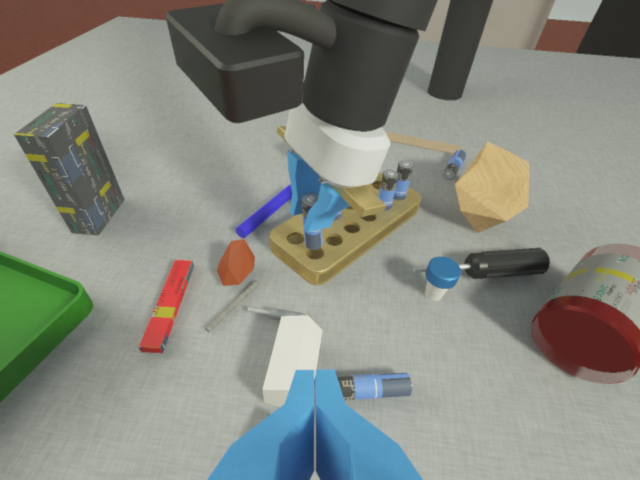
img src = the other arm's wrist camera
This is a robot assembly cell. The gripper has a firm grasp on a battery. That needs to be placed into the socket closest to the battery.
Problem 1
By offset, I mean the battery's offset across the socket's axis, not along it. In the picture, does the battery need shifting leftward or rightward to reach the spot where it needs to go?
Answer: It needs shifting rightward.

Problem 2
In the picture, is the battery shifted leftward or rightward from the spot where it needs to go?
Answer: It's shifted leftward.

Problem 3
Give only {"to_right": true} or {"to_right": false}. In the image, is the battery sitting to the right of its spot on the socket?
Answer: {"to_right": false}

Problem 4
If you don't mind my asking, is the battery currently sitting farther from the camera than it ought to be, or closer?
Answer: farther

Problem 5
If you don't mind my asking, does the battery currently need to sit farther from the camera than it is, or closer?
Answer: closer

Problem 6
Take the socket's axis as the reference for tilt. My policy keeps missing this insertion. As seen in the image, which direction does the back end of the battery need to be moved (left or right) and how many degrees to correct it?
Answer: Right, 4 degrees

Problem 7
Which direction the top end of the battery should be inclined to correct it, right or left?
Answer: It should be inclined to the right.

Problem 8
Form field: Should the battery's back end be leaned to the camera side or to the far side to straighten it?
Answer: The back end should be leaned 7° to the far side.

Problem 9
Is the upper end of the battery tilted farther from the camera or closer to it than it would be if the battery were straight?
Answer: closer

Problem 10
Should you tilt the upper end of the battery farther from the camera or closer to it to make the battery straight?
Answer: farther
